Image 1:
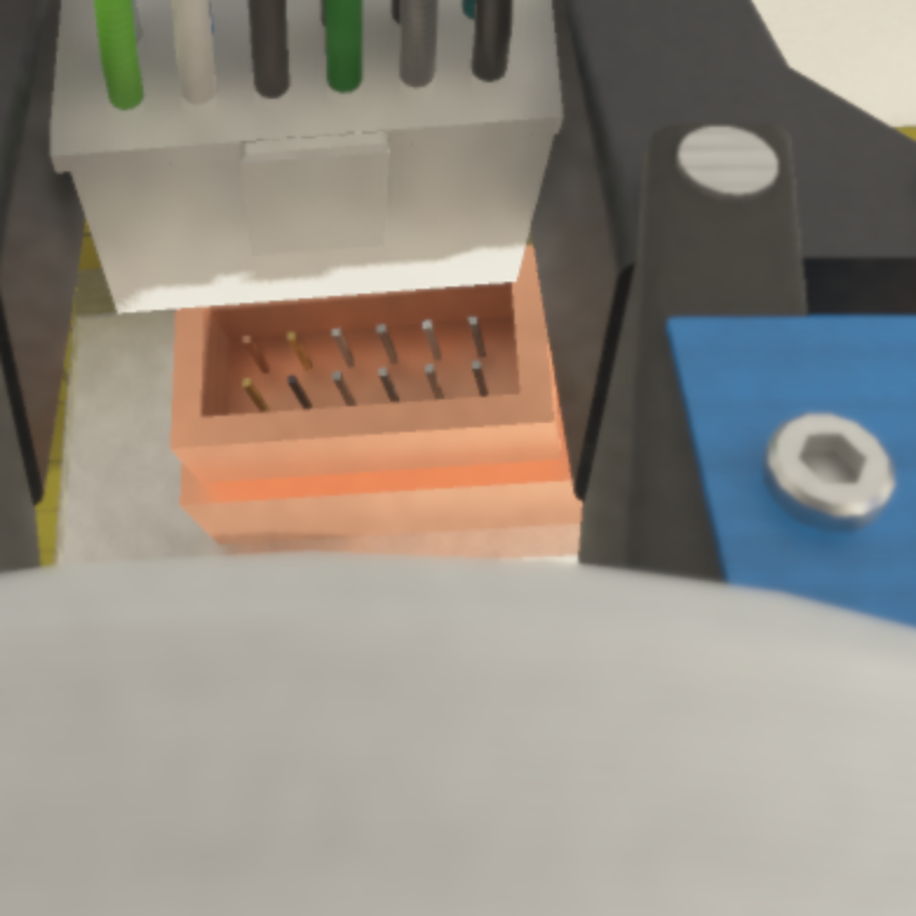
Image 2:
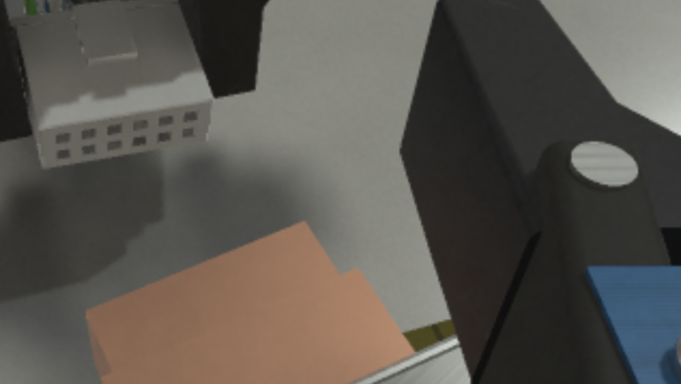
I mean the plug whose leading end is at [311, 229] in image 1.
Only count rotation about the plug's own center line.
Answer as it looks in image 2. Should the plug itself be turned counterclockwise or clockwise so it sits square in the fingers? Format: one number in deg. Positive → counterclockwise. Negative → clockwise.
4
